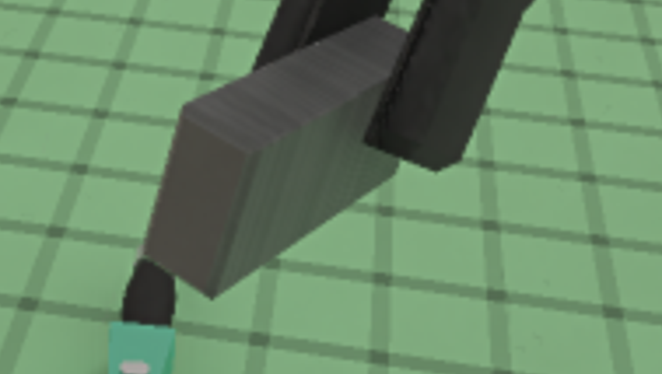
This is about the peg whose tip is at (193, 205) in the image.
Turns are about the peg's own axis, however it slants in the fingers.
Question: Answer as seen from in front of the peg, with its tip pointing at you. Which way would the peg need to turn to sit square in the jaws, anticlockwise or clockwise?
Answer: anticlockwise
